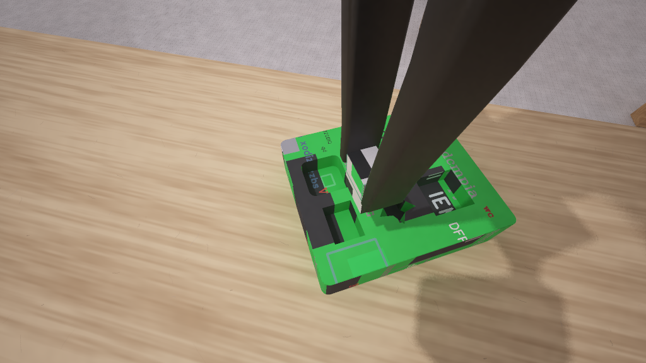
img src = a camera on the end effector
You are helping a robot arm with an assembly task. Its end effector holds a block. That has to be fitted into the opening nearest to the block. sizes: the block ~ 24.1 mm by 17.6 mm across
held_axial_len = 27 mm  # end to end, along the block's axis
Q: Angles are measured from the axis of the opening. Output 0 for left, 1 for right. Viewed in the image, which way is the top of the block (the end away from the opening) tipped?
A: 0
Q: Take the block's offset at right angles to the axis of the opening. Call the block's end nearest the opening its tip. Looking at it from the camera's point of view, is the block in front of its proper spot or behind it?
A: behind
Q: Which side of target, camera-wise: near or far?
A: Far.
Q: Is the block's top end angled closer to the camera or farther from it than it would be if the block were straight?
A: It's angled farther from the camera.
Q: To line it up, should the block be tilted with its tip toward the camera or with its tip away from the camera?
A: Tilt it 7° with its tip away from the camera.
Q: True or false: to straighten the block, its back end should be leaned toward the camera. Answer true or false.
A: true
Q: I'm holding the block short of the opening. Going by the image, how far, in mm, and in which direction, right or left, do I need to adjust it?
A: 10.6 mm, left
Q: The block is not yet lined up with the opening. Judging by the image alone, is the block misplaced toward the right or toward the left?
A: Toward the right
